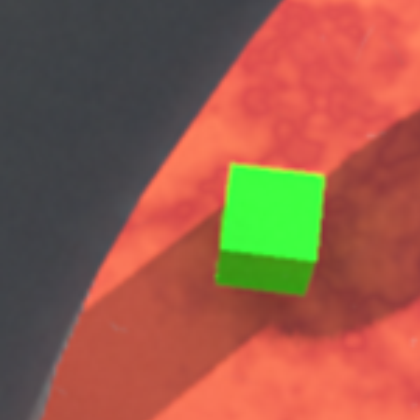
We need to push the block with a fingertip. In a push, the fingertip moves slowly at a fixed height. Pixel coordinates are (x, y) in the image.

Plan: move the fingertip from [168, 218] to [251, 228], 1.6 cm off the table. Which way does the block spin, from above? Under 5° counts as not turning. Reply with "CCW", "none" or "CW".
none
